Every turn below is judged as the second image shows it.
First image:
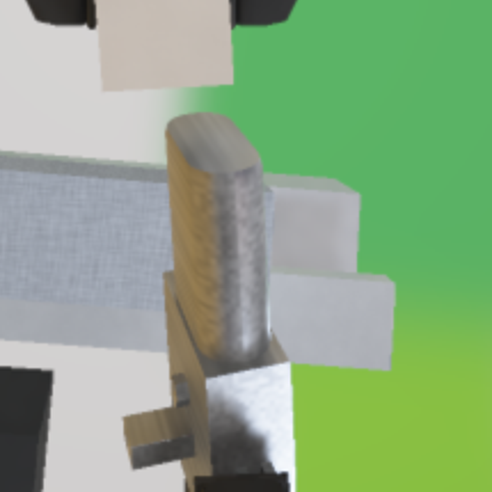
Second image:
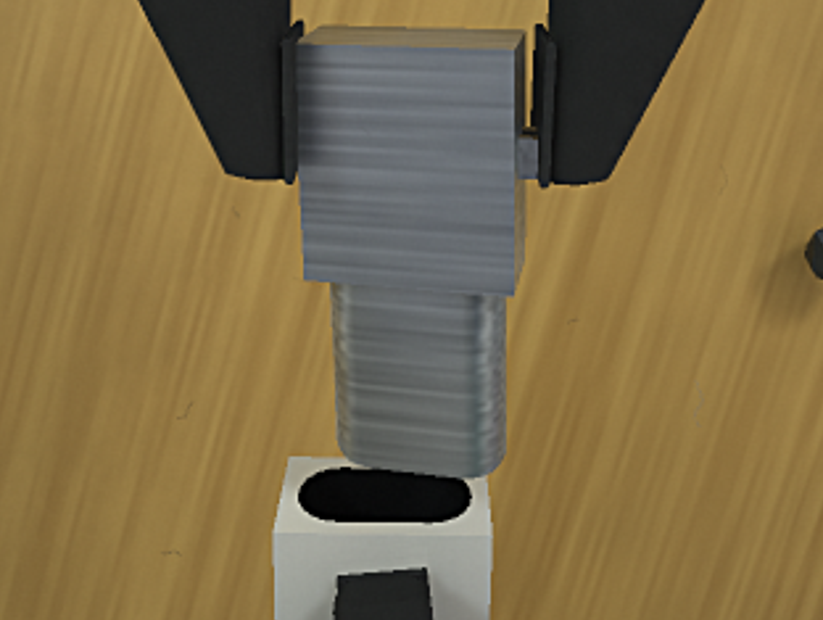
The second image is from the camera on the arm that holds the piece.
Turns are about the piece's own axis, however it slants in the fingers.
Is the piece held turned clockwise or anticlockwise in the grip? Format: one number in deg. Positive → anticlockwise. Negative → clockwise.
-12.4
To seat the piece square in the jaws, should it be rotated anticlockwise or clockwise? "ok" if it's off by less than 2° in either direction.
Anticlockwise
